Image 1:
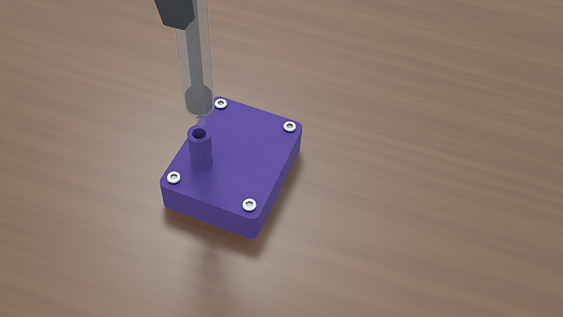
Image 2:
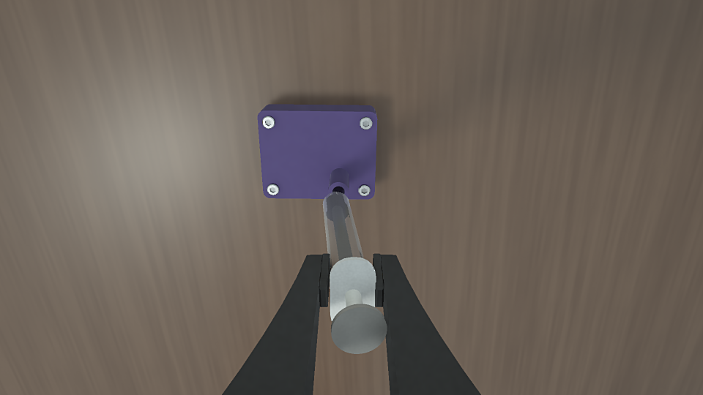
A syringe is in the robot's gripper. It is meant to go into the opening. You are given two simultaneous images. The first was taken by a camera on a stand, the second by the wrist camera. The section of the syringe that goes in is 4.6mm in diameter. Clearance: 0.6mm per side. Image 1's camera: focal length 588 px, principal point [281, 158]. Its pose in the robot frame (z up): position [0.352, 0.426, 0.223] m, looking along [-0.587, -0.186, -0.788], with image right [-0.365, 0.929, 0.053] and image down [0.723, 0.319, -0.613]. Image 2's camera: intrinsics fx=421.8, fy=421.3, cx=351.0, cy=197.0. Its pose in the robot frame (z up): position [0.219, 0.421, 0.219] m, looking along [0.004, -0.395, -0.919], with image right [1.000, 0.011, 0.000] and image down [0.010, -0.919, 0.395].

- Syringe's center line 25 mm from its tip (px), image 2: [338, 216]
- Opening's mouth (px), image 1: [199, 133]
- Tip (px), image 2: [334, 195]
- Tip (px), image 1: [201, 122]
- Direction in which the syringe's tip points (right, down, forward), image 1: [-0.06, 0.52, 0.85]
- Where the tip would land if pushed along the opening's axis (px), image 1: [201, 130]
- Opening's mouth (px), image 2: [338, 191]
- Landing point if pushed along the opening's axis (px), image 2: [334, 191]
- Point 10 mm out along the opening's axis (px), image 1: [197, 117]
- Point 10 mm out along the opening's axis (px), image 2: [337, 200]
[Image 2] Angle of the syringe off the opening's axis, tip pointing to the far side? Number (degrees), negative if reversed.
3
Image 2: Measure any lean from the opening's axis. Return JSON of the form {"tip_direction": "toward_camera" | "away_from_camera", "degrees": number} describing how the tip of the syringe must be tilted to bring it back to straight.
{"tip_direction": "toward_camera", "degrees": 3}
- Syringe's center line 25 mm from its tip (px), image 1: [197, 84]
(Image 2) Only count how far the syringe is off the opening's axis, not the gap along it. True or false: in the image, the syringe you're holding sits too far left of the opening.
True
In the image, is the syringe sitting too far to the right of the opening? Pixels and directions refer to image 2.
No
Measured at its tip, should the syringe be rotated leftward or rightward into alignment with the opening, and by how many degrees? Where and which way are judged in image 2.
Rightward, 6°
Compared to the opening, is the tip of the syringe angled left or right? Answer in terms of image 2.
Left.
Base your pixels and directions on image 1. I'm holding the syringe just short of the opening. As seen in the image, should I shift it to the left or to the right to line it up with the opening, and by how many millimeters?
To the left, 1.2 mm
